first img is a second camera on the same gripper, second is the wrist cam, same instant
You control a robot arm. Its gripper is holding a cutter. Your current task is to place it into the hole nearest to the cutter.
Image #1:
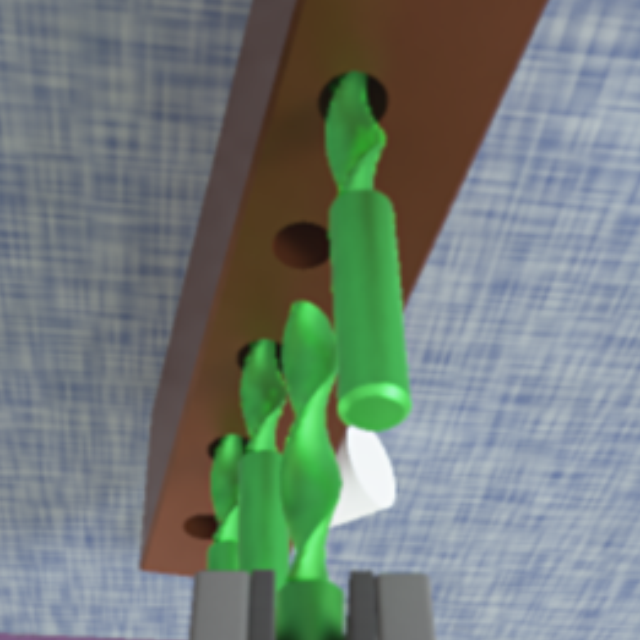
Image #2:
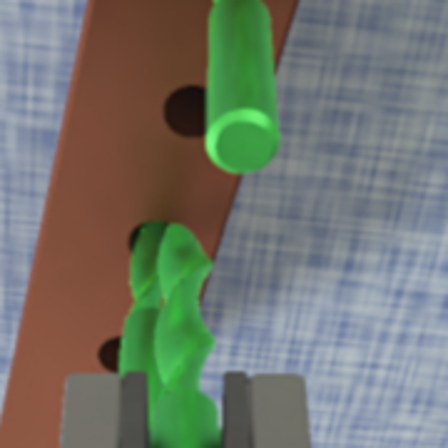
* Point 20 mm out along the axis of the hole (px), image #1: (306, 353)
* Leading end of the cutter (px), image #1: (312, 317)
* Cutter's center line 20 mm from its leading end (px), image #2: (185, 327)
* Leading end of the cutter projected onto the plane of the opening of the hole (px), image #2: (188, 159)
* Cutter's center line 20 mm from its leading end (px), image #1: (311, 458)
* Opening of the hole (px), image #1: (303, 246)
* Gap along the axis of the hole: 21.5 mm
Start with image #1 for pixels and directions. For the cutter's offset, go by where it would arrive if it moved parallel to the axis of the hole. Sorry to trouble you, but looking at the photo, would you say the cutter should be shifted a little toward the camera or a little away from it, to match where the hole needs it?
away
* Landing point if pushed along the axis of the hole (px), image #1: (308, 200)
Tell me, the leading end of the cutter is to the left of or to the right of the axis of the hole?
Right
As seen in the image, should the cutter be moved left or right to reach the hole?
Left
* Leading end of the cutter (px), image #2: (185, 243)
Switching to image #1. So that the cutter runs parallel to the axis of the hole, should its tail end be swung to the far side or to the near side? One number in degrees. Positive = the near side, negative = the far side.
6
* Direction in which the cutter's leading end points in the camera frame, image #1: [0.00, -0.86, 0.51]
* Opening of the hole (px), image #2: (192, 112)
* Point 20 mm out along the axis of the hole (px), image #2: (190, 186)
